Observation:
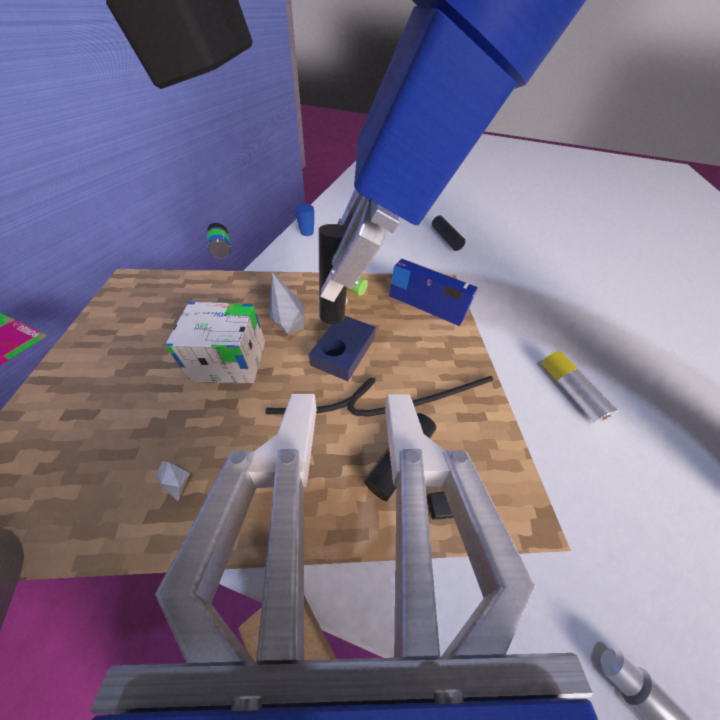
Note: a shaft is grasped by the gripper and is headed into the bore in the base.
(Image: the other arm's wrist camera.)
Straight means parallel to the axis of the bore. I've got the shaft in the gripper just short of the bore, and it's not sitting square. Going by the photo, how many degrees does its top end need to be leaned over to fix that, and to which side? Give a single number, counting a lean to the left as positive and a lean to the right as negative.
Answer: 3°

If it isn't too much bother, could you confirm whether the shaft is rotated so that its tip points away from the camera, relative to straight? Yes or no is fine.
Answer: No

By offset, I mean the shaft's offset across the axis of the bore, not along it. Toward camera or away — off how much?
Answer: 5 mm toward the camera.

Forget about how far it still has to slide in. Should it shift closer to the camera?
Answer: No
